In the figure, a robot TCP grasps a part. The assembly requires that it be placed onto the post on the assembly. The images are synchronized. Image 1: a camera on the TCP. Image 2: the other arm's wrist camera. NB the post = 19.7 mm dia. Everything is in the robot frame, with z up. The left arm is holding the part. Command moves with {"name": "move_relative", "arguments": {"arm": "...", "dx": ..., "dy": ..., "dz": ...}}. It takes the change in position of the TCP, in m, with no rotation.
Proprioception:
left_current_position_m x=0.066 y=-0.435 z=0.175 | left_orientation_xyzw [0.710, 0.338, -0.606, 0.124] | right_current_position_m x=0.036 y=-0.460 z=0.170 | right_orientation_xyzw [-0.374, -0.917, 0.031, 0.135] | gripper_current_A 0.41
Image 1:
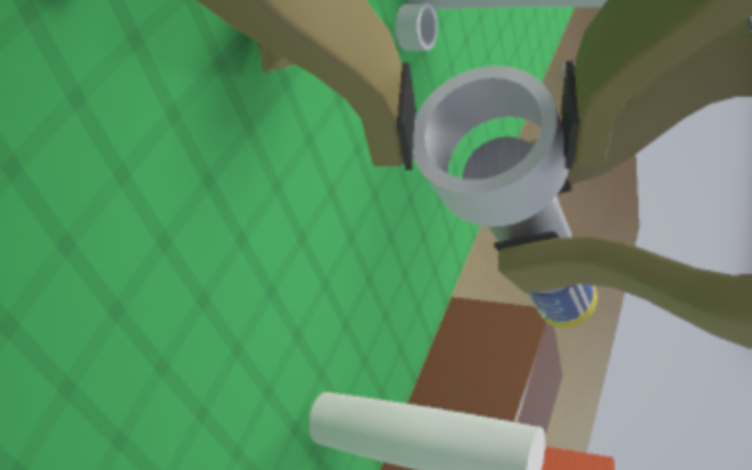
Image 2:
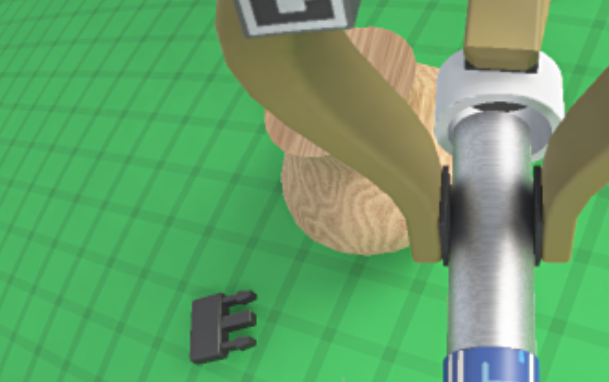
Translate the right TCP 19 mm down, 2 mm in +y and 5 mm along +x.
{"name": "move_relative", "arguments": {"arm": "right", "dx": 0.005, "dy": 0.002, "dz": -0.019}}
